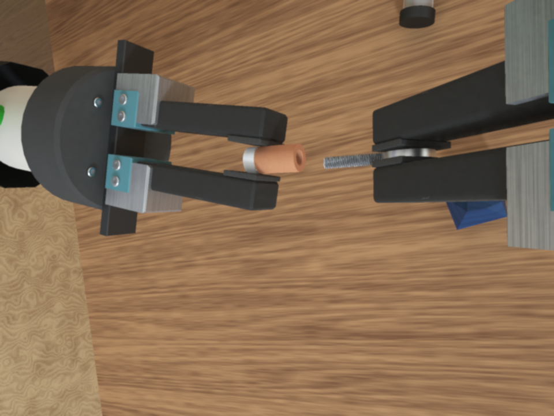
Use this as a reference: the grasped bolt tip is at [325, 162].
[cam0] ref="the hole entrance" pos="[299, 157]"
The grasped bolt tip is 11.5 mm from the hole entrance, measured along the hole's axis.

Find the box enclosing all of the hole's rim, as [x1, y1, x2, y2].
[296, 150, 302, 164]

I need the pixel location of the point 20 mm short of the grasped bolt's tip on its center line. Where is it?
[376, 159]

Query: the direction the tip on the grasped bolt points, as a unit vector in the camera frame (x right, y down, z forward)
[-0.92, 0.03, 0.40]

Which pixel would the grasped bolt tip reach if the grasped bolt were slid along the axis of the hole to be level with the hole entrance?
[298, 164]

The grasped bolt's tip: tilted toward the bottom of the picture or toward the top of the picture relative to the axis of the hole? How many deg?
1° down

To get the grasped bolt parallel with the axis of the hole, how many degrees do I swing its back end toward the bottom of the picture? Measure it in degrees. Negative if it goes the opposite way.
1
